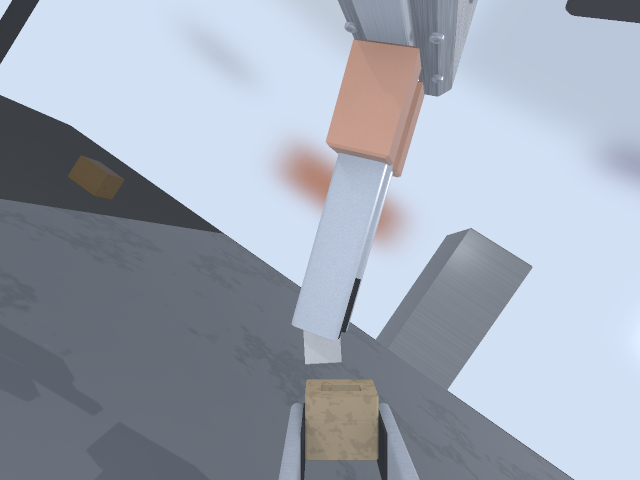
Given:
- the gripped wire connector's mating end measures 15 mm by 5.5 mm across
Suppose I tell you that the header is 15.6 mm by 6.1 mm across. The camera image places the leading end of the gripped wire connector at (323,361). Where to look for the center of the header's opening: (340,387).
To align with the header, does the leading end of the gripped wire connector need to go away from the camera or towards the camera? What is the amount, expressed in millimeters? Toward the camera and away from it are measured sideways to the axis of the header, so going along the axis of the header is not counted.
Towards, 8.7 mm
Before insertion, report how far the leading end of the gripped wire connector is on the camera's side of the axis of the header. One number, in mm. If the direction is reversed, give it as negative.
-8.7
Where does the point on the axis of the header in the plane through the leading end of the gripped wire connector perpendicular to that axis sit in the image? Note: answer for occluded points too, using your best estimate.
(340,369)
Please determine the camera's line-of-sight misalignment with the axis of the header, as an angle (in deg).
68 degrees
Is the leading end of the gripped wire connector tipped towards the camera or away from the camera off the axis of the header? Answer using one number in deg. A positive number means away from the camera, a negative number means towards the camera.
-2
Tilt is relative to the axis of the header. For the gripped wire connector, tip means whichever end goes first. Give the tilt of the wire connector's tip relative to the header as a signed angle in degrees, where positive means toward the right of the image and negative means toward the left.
+3°
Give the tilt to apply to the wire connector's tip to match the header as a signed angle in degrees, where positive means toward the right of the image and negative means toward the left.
-3°
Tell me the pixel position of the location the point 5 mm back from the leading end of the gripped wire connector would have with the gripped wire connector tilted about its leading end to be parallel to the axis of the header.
(323,349)
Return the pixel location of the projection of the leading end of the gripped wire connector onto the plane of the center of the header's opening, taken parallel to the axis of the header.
(323,379)
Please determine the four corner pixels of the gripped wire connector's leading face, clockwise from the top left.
(305,360), (340,358), (341,362), (305,364)
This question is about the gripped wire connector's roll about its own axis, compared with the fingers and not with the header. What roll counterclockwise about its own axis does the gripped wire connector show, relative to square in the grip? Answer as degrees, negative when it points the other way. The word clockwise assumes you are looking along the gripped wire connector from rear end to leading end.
18
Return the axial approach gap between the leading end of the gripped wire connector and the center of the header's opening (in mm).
7.3 mm
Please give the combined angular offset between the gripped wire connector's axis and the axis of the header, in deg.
4 degrees
